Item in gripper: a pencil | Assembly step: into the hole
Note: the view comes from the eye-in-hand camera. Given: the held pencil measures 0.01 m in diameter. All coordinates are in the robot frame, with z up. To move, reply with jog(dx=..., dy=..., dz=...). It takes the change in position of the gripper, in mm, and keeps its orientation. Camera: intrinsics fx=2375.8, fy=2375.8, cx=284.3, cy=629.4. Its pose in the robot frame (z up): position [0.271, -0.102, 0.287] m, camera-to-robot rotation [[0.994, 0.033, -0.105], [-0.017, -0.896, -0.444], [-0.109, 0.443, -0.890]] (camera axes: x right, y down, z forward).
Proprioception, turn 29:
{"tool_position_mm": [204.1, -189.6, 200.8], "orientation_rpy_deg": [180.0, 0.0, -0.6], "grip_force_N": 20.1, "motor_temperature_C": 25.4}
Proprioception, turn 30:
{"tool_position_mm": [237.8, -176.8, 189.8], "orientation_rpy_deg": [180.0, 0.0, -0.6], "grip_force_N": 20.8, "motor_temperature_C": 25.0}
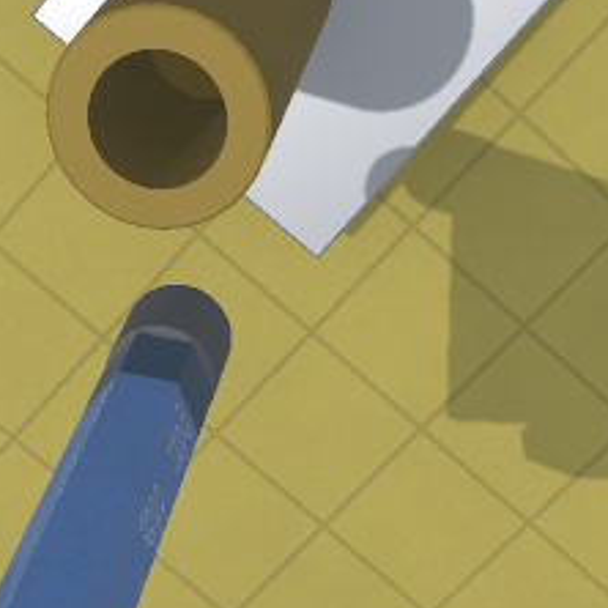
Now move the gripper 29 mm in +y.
jog(dx=0.0, dy=29.0, dz=0.0)
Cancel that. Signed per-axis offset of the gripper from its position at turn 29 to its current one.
[33.7, 12.8, -11.0]
